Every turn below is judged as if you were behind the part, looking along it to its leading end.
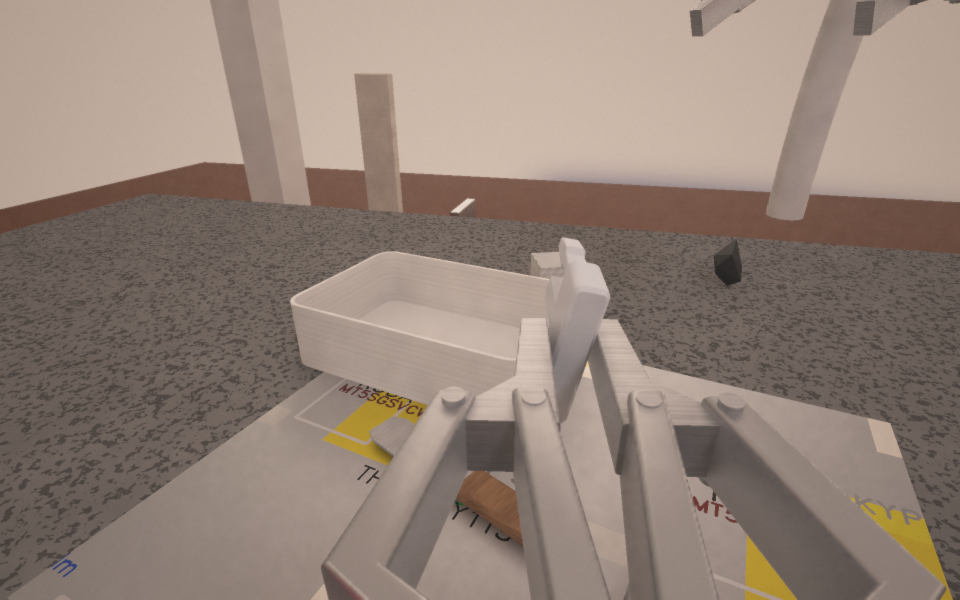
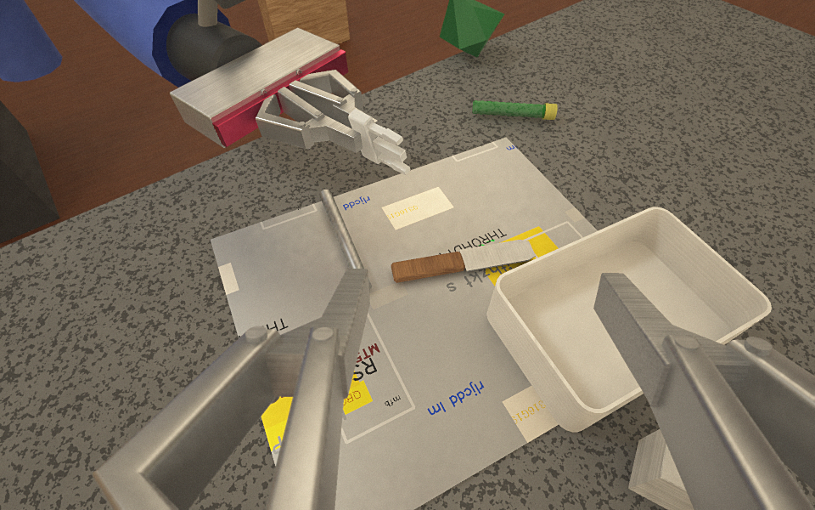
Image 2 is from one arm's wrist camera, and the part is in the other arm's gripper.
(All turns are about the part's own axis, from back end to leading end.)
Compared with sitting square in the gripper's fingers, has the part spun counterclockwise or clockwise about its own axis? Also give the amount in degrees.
Clockwise, 12°
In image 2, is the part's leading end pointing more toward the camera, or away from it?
Toward
